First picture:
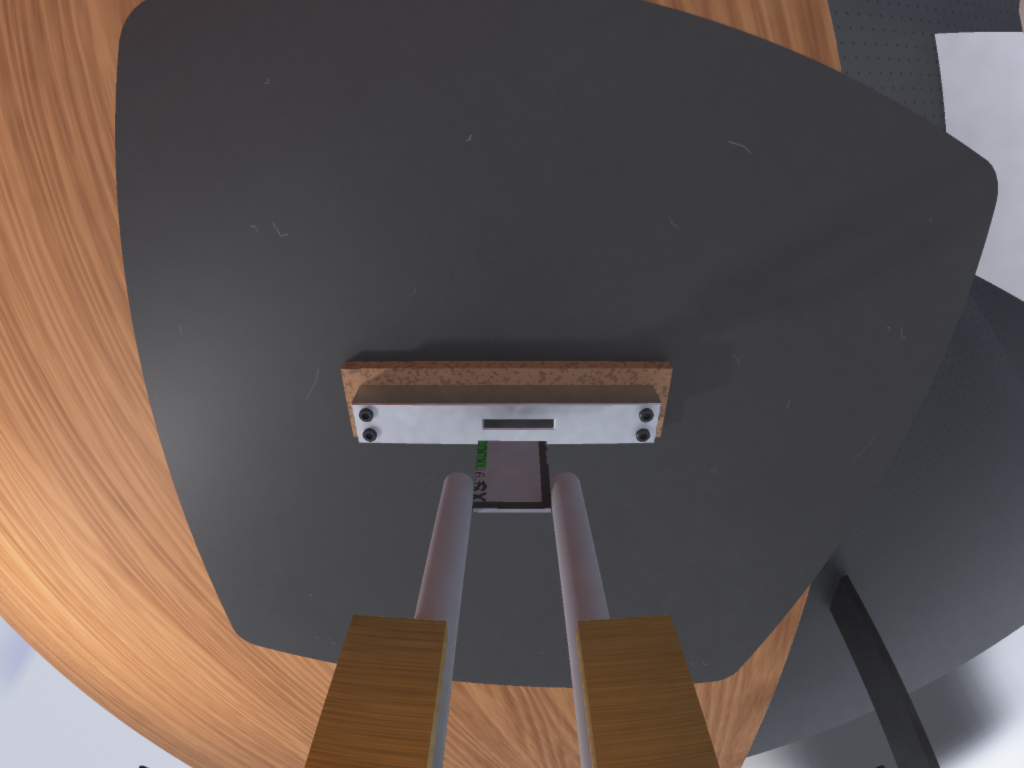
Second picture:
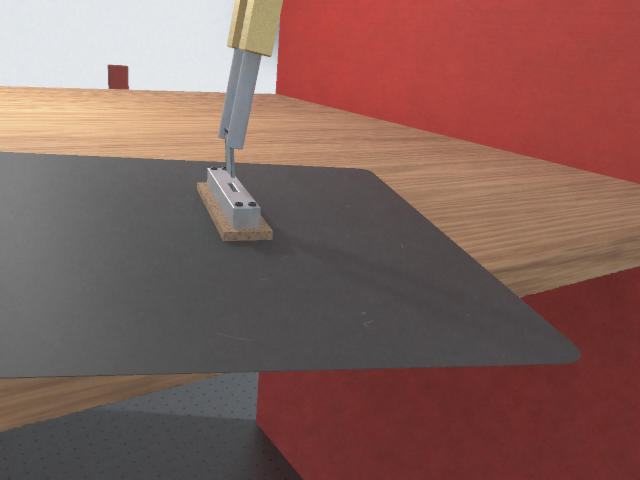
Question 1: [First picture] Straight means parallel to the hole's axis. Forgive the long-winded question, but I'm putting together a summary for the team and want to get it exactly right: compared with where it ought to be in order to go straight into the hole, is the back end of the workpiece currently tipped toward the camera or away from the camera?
Away
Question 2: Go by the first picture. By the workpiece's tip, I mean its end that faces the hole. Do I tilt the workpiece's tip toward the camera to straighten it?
No.
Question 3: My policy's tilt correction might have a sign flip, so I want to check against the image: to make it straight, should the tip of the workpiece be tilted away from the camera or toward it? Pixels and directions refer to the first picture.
The tip should be tilted away from the camera.
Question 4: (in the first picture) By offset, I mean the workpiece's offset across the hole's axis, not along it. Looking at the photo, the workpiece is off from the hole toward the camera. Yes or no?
No
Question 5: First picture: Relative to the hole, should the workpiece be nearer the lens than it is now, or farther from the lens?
Nearer
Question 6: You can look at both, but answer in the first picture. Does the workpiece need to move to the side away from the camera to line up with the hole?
No
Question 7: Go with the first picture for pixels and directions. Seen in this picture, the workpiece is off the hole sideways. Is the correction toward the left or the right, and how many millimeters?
Toward the right, 2.4 mm
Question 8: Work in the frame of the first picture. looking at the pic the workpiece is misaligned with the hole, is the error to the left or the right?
to the left
